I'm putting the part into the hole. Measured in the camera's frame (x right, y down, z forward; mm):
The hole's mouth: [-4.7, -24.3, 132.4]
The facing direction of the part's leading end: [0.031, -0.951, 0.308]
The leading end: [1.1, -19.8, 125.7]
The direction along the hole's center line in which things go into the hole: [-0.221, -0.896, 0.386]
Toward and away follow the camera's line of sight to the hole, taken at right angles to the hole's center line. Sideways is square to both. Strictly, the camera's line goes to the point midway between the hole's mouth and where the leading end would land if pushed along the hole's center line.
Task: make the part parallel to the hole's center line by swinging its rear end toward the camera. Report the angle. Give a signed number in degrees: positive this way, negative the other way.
4

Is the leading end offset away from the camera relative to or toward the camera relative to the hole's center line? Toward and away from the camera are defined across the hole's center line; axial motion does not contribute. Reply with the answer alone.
Toward

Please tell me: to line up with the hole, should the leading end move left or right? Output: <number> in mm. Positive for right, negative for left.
-4.7

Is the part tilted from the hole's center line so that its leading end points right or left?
Right
